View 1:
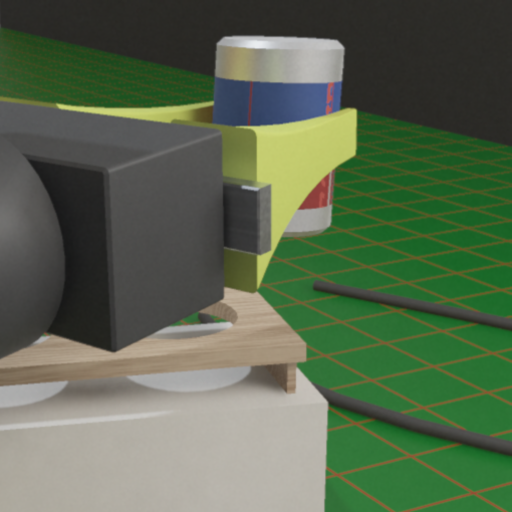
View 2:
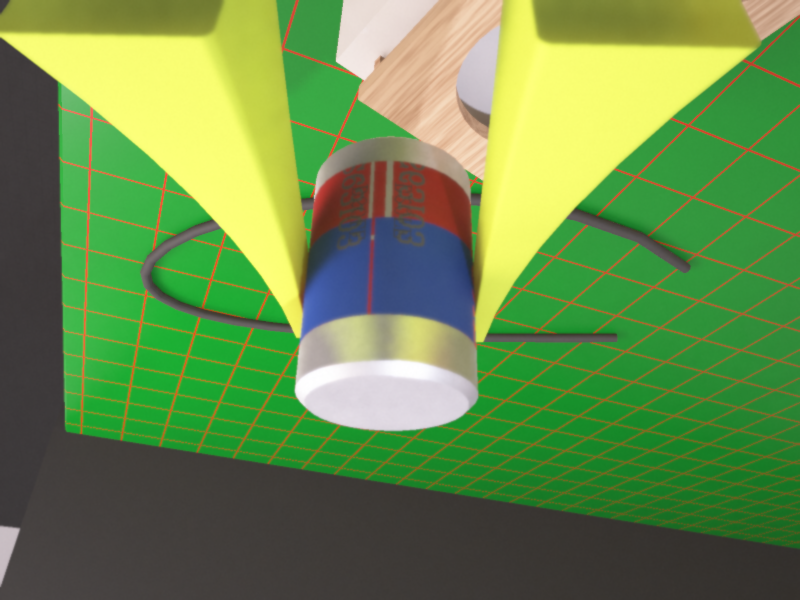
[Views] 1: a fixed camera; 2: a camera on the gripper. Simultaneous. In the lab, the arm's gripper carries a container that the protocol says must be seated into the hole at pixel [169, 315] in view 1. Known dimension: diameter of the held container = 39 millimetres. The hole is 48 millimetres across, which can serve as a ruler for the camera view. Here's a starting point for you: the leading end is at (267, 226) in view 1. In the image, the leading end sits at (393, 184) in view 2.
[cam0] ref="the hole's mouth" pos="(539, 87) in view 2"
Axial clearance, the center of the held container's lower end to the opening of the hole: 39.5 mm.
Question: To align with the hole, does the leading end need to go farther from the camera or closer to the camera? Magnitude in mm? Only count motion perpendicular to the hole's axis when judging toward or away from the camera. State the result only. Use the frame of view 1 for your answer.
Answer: 24 mm farther
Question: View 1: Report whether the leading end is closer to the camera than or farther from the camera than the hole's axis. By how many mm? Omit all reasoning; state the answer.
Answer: 24 mm closer
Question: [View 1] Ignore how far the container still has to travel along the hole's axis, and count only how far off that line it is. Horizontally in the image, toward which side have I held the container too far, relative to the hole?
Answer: The right.
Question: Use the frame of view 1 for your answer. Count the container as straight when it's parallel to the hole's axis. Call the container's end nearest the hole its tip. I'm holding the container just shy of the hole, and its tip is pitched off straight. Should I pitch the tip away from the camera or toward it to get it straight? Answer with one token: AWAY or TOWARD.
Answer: AWAY
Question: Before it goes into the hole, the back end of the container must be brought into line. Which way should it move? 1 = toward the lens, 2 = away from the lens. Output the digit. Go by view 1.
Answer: 1
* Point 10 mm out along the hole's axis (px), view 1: (169, 288)
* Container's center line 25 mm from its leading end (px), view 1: (273, 149)
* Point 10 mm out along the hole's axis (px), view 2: (542, 110)
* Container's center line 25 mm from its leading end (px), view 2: (390, 267)
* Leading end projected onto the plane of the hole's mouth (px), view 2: (398, 83)
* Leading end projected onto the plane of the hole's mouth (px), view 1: (265, 340)
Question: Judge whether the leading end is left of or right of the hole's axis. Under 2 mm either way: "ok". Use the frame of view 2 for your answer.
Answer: Left
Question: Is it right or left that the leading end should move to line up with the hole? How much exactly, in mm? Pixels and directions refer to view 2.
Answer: 40 mm right
